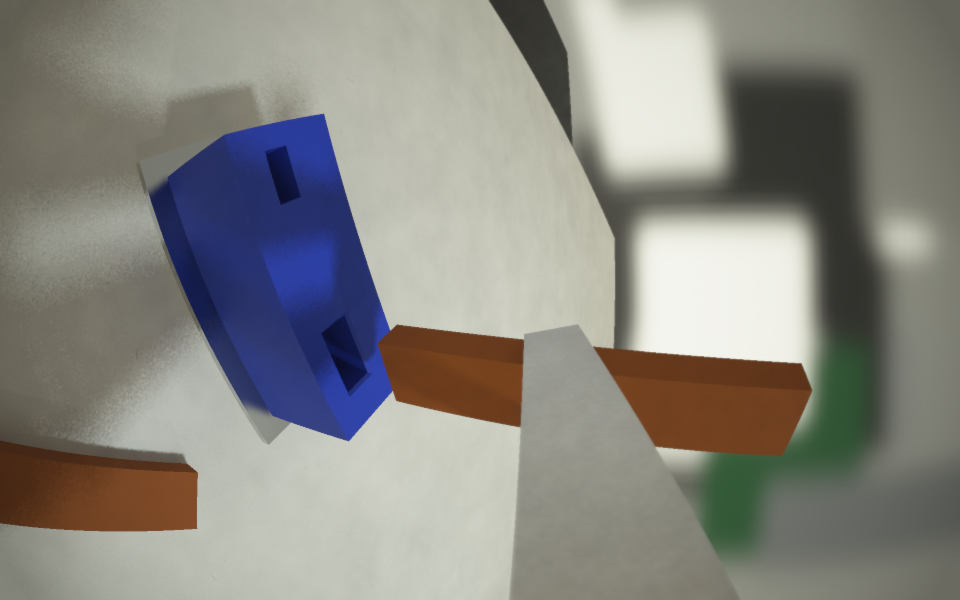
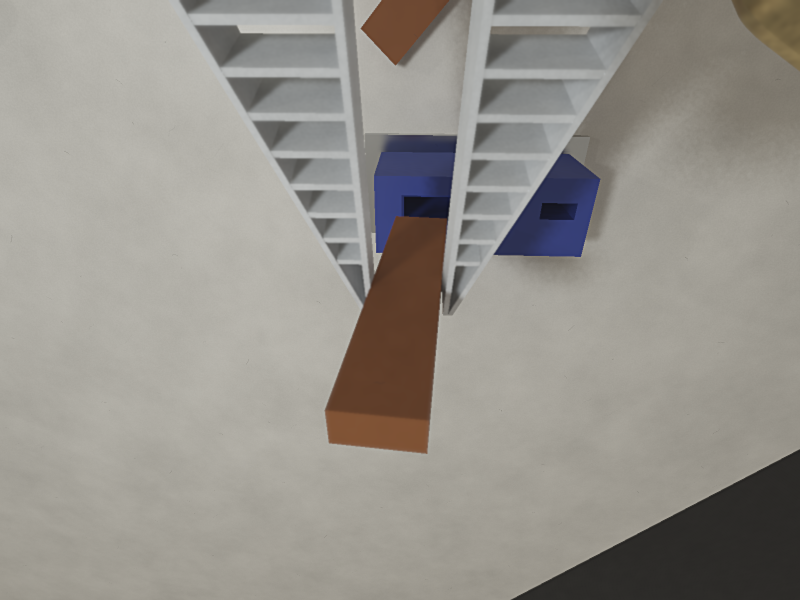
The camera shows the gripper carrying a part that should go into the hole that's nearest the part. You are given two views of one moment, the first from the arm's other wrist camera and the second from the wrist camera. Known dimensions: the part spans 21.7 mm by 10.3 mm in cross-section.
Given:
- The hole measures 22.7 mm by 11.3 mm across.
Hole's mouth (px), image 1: (347, 354)
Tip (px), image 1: (396, 363)
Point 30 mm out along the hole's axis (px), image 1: (424, 362)
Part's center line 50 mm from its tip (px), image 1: (560, 390)
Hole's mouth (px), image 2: (428, 209)
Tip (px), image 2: (421, 228)
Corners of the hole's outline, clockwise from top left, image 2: (403, 197), (454, 197), (452, 221), (403, 220)
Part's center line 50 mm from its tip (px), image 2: (408, 287)
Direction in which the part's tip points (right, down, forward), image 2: [0.13, -0.53, 0.84]
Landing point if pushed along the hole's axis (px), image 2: (420, 214)
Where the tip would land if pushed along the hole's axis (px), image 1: (356, 359)
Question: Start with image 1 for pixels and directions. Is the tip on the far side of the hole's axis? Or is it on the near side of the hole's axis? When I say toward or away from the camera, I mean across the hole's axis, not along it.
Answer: Far side
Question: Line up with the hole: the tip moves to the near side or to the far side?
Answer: Near side
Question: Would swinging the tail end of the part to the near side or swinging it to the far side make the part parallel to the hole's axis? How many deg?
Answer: Near side, 3°
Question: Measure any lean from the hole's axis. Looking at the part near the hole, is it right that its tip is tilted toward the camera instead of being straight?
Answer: Yes
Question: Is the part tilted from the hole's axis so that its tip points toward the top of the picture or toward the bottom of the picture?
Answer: Up
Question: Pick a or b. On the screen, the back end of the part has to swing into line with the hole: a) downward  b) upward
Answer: b
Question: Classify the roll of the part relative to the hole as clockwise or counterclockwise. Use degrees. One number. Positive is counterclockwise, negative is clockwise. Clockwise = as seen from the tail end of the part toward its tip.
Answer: 0
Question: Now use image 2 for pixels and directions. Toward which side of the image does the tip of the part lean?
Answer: Right
